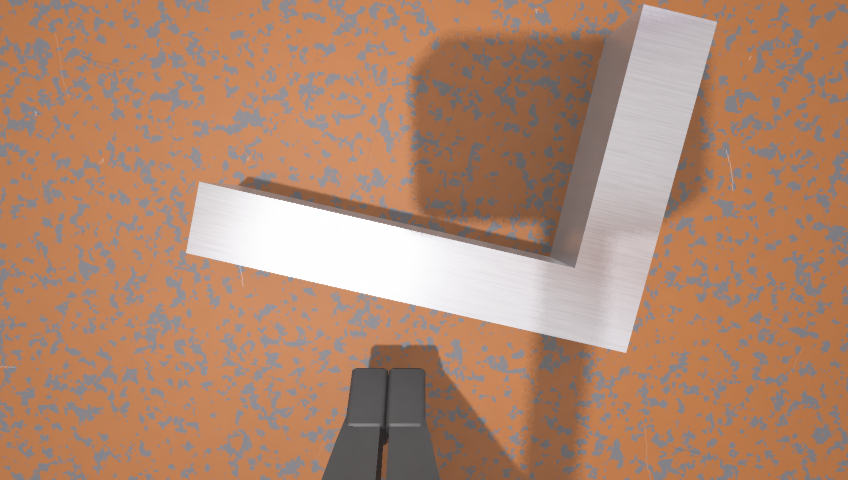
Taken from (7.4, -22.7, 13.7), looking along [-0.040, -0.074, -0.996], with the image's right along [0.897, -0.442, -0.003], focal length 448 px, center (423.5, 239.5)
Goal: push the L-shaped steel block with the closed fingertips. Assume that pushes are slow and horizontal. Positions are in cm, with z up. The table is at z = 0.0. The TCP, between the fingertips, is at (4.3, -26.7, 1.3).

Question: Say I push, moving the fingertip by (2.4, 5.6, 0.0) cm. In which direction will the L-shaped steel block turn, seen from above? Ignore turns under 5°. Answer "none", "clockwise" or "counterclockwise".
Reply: clockwise
